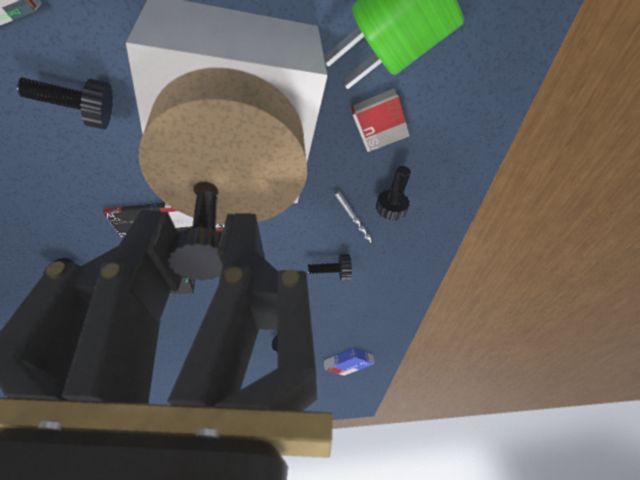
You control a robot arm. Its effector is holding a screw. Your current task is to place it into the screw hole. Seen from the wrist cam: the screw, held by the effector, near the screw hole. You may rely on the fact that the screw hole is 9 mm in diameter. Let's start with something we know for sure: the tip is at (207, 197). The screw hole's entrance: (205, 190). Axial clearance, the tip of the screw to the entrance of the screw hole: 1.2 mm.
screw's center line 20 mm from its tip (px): (202, 238)
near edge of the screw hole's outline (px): (207, 181)
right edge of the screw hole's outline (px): (218, 192)
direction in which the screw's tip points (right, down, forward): [-0.12, -0.76, 0.64]
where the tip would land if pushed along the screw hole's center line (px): (207, 195)

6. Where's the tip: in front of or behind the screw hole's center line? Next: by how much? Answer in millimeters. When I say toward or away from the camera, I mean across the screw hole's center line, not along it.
behind, 2.5 mm

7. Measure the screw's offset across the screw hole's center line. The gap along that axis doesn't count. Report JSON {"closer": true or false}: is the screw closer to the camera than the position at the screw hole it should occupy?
{"closer": false}

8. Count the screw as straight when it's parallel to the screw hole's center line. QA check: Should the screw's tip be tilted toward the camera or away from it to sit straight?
The tip should be tilted 2.9° toward the camera.

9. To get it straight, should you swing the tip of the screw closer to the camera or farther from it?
closer

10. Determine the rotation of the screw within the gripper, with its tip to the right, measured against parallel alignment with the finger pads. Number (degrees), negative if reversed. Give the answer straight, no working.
-9.4
